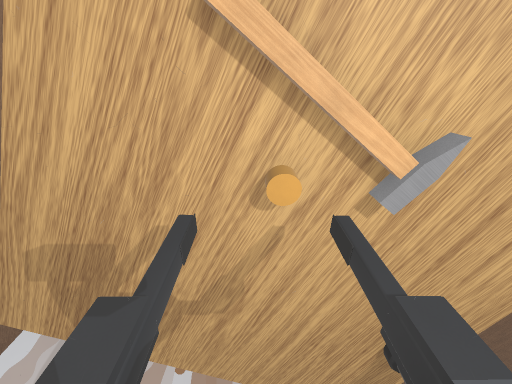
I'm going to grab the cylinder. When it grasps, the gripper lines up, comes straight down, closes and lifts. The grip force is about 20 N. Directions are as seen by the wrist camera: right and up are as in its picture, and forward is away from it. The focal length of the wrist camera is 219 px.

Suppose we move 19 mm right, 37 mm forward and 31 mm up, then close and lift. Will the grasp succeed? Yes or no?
Yes
